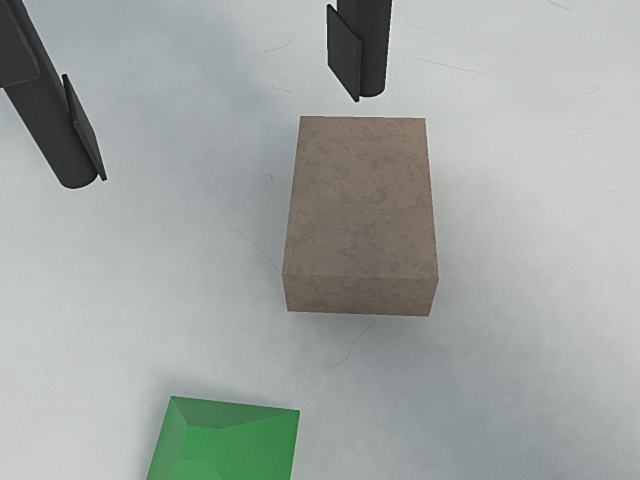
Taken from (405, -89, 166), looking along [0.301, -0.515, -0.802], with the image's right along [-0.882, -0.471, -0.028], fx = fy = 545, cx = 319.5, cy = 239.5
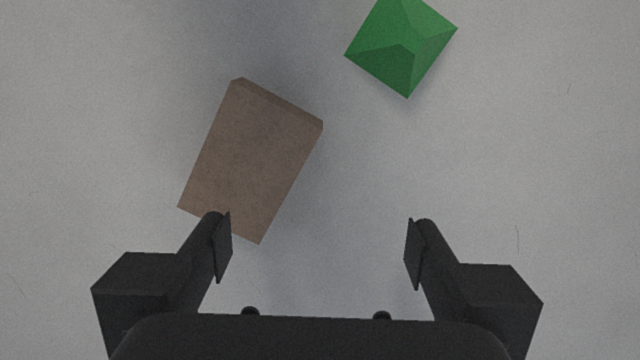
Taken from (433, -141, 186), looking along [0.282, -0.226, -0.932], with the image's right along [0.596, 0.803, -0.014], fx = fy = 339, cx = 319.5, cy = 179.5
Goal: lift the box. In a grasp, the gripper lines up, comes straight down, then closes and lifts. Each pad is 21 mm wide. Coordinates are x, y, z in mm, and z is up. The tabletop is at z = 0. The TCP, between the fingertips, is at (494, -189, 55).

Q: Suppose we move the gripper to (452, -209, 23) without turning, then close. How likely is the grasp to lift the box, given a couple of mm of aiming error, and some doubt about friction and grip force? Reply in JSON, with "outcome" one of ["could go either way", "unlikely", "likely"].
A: {"outcome": "could go either way"}
